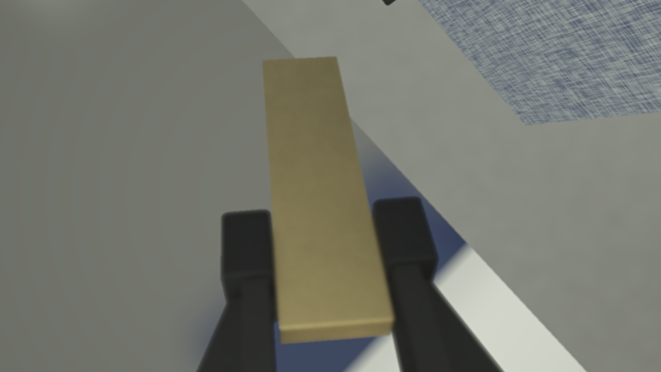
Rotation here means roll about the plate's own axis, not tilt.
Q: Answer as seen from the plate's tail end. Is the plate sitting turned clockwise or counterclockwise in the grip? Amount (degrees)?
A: clockwise, 1°

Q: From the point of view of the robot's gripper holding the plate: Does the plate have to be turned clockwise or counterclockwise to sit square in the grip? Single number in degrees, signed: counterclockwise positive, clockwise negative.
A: 1

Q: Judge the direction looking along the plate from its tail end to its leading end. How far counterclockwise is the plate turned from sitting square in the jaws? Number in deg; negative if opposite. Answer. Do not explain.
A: -1
